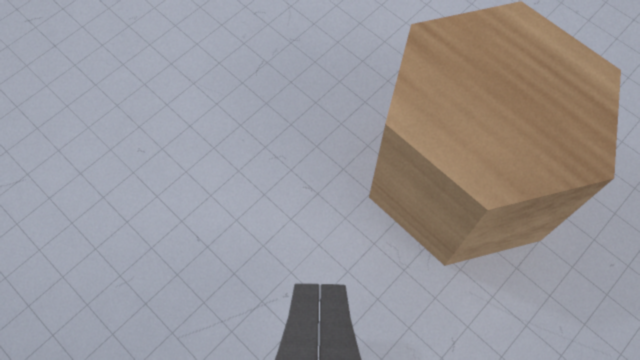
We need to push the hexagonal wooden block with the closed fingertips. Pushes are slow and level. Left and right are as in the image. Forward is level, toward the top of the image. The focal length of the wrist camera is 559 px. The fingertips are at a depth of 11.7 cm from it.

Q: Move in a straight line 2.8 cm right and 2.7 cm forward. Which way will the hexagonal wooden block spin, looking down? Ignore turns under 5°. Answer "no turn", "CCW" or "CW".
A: no turn

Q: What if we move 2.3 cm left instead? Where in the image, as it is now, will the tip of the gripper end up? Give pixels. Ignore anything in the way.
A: (212, 295)

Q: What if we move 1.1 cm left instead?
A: (268, 295)
